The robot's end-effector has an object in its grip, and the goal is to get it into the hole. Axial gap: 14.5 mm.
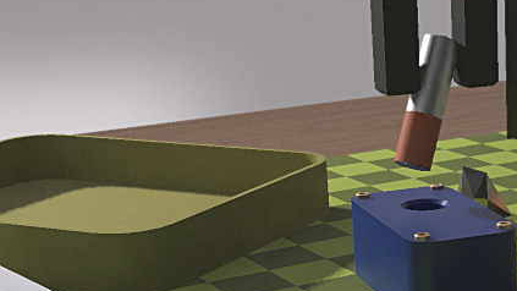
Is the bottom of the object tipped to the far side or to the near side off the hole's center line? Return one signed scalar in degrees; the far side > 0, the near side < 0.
-20
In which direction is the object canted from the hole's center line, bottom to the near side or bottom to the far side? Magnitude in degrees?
20 deg to the near side
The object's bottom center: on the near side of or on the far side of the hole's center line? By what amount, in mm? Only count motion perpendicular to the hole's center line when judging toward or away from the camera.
1.5 mm to the far side
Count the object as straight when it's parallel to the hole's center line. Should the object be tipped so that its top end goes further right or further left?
left
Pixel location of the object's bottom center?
[412, 166]
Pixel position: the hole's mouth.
[425, 204]
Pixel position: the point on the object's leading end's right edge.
[430, 171]
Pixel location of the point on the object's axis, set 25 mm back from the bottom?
[427, 103]
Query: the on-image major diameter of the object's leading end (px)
38
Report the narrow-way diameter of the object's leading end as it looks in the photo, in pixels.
5
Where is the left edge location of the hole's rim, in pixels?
[404, 205]
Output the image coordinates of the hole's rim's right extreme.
[445, 203]
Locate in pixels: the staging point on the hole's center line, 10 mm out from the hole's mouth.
[424, 178]
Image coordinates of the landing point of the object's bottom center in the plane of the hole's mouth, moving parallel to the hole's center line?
[413, 203]
